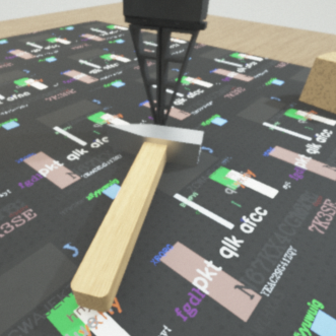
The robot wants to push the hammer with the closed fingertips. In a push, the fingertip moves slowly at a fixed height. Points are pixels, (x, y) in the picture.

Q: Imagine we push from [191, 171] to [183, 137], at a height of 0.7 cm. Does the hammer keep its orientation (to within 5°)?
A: No

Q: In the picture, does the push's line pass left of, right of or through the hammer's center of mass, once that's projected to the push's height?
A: Right of it

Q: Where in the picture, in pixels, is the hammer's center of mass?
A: [159, 148]

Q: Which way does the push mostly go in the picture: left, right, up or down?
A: up
